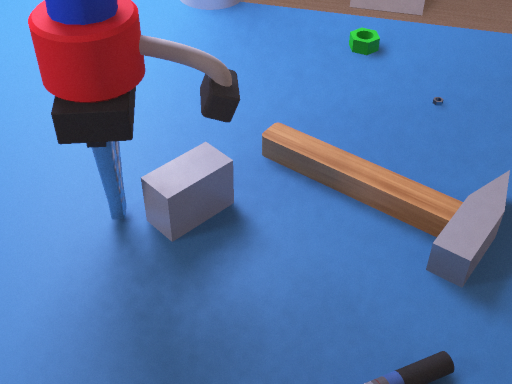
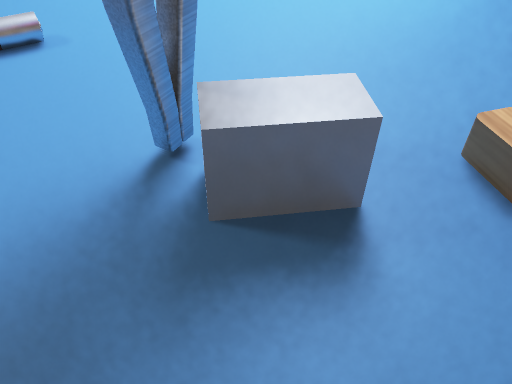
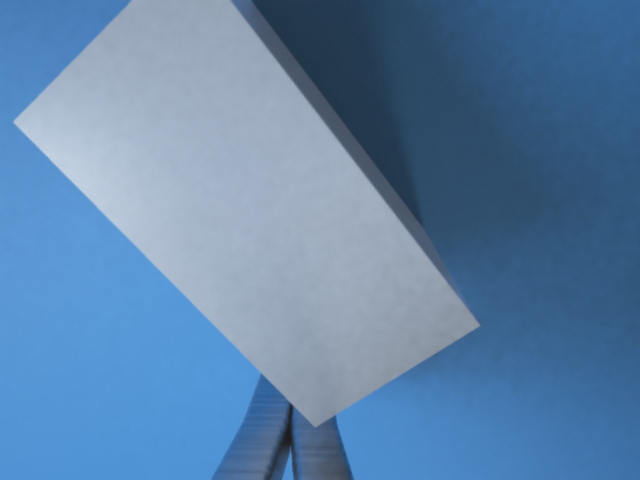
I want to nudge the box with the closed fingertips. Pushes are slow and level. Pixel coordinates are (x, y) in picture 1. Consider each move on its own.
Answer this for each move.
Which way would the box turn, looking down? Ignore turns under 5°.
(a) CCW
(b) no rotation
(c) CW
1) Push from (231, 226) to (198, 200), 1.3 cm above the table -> a
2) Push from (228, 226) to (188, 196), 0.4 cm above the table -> a
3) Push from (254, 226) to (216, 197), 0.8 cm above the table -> a
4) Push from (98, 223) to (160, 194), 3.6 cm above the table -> b
